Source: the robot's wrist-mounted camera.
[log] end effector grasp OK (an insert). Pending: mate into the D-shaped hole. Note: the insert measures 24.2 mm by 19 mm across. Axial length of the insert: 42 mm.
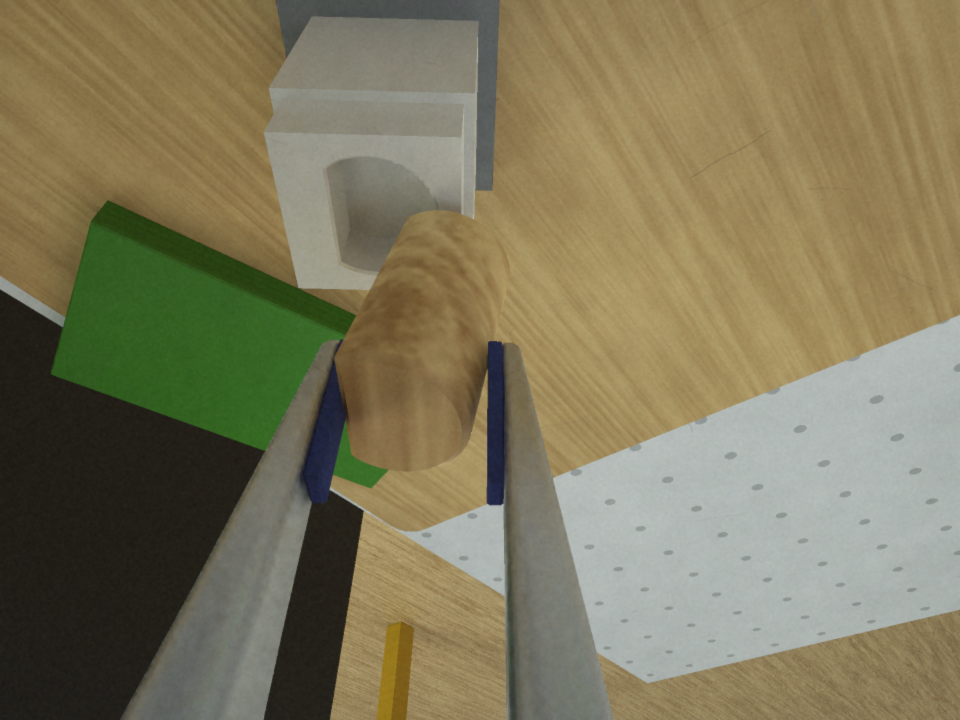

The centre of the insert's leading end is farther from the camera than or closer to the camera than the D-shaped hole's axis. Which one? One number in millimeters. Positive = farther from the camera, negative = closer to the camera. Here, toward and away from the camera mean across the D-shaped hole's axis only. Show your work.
Tip at (447, 264), D-shaped hole at (372, 220)
Gap along the axis ≈ 3.6 mm
Pushed straight in, it lands at (448, 253)
Its miss has a component of 19.9 px farther from the camera
Scale that way ≈ 4.38 px/mm
Offset = 19.9 / 4.38 = 4.5 mm
Final answer: 4.5
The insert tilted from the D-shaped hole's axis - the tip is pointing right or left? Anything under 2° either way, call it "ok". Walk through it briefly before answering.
Tip at (447, 264)
30 mm back along its center line: (407, 367)
If it were straight, that would be at (438, 378)
The difference has a component of 32.0 px left
At about 6.38 px/mm, that's 32.0 / 6.38 = 5.0 mm
Its back end leans asin(5.0 / 30) = 10° that way, so its tip points right
Final answer: Right
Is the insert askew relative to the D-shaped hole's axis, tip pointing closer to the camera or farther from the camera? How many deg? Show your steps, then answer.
If it were straight, the insert would be seen about 37° from end-on
It's seen about 35° from end-on
Its back end leans 37 - 35 = 2° closer to the camera, so its tip points farther from the camera
Final answer: Farther, 2°
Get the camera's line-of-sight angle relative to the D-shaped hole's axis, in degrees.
34°
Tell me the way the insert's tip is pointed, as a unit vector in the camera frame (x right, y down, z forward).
[0.17, -0.65, 0.74]
